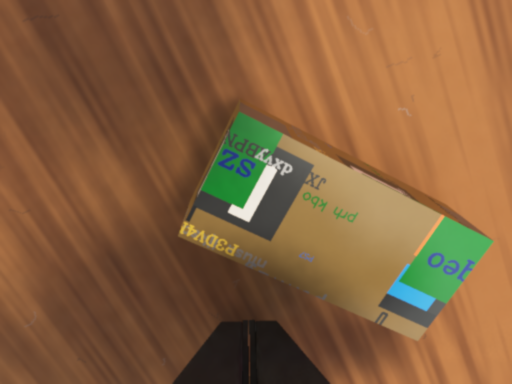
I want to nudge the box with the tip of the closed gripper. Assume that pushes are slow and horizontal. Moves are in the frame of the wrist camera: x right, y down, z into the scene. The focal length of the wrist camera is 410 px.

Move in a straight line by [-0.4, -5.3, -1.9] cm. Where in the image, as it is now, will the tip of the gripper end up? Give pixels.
[229, 140]

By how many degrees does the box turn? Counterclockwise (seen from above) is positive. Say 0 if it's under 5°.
-42
